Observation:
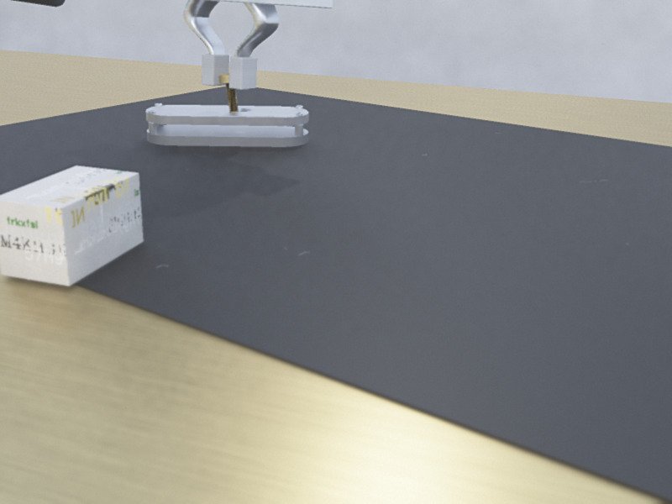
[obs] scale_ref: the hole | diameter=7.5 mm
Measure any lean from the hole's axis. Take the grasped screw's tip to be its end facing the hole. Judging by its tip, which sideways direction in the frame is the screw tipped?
Right
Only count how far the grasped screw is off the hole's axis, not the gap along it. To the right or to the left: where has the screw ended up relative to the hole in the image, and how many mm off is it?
To the left, 5.6 mm
